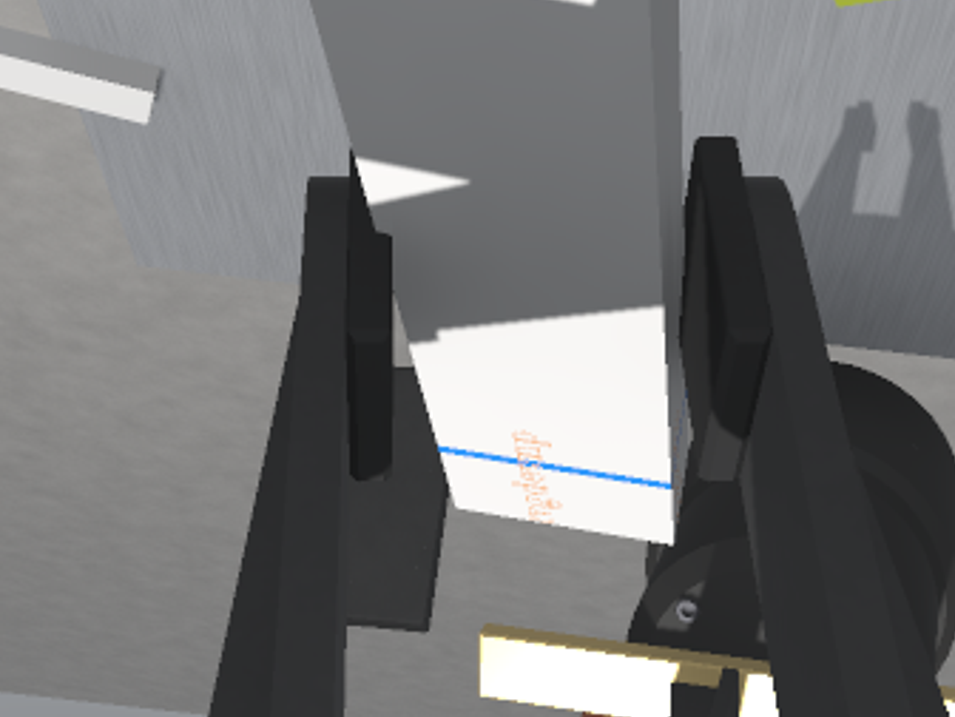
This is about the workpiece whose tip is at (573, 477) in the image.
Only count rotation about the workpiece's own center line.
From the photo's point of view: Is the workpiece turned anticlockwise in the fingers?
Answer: no

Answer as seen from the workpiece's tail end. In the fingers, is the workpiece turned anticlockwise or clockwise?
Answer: clockwise

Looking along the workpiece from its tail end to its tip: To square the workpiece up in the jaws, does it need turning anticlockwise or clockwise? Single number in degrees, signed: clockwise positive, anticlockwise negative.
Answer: -13.3

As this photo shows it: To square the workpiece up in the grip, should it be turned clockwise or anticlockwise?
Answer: anticlockwise
